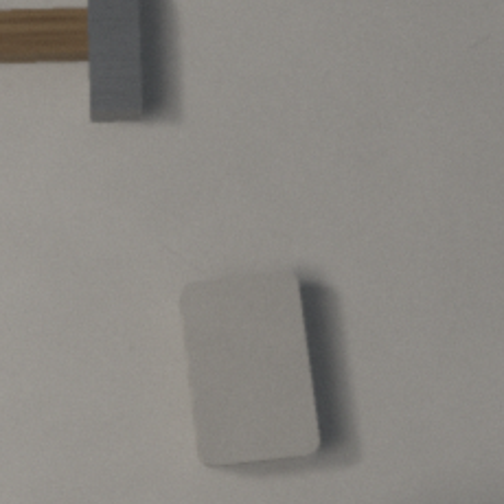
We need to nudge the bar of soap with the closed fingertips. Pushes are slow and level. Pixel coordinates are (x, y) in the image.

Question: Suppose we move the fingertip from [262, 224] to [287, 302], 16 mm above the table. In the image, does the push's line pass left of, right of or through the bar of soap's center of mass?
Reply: Right of it

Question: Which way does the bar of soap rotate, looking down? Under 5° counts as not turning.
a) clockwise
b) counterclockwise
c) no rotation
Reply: a
